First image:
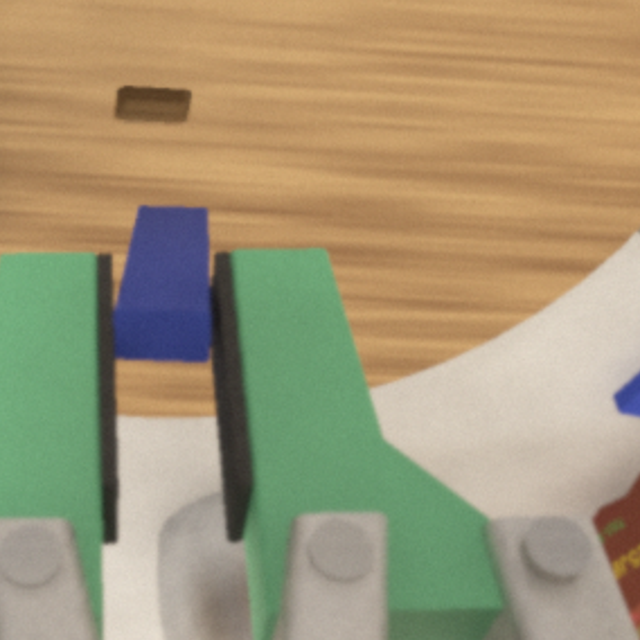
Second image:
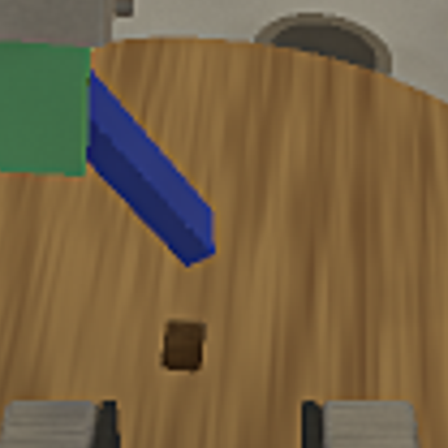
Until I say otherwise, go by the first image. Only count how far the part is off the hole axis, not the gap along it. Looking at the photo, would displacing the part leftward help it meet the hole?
Yes
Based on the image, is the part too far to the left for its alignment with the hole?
No
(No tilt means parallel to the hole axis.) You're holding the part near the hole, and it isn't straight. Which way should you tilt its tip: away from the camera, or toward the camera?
toward
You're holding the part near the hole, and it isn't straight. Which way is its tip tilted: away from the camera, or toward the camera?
away
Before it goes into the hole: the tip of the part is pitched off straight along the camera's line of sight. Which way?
Away from the lens
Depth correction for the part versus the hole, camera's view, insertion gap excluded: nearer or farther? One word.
nearer
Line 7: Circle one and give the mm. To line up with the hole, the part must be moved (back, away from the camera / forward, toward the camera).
Forward, toward the camera, 1.1 mm
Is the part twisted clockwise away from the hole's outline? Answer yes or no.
No
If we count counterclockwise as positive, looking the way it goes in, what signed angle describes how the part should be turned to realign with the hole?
-5.7°
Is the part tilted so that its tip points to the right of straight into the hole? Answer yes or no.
yes
